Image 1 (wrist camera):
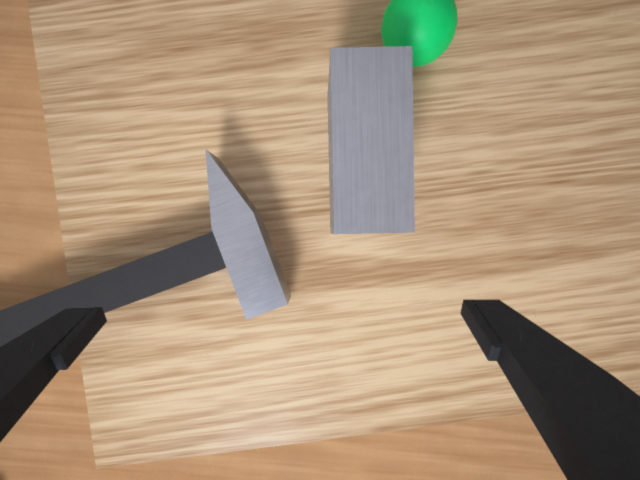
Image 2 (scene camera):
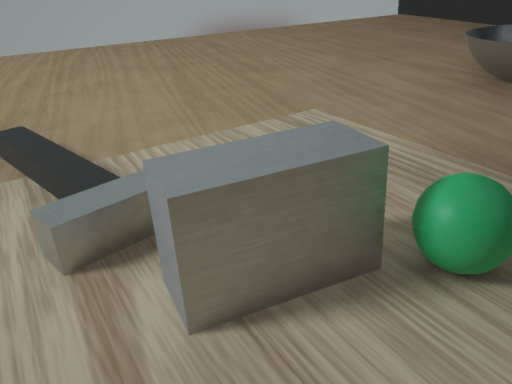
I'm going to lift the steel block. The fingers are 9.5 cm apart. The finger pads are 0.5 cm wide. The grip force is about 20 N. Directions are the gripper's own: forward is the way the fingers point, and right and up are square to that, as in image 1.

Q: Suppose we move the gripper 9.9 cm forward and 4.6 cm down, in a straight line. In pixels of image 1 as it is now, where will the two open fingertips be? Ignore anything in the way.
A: (221, 268) and (384, 265)

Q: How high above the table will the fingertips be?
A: 3.5 cm

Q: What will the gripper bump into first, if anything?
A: Nothing

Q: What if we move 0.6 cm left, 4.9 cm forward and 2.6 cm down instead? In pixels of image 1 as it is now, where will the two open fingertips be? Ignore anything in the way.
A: (171, 289) and (392, 284)

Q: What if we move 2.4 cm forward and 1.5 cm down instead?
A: (156, 304) and (427, 299)
